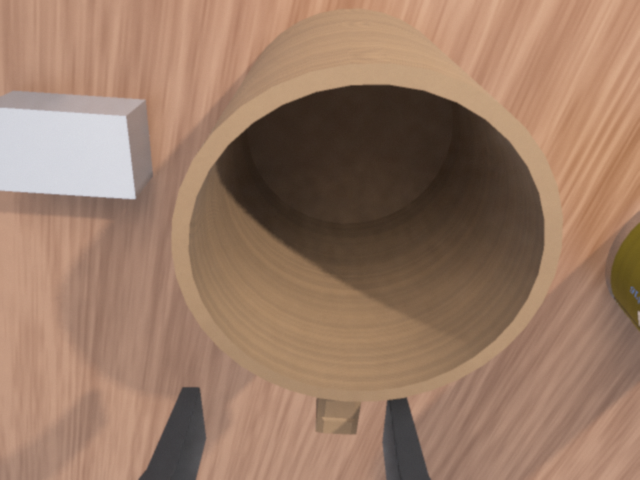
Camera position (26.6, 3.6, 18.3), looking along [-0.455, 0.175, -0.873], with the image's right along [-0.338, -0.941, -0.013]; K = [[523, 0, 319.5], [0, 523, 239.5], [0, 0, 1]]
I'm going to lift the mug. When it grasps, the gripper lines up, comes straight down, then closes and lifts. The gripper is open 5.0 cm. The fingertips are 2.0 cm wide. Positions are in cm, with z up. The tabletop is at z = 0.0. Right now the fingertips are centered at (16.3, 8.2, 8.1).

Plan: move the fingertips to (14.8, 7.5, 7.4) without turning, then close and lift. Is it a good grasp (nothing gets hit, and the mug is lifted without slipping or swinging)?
Yes

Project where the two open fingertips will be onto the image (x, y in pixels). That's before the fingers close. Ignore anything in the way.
(248, 422) and (415, 426)

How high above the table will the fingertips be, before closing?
7.4 cm
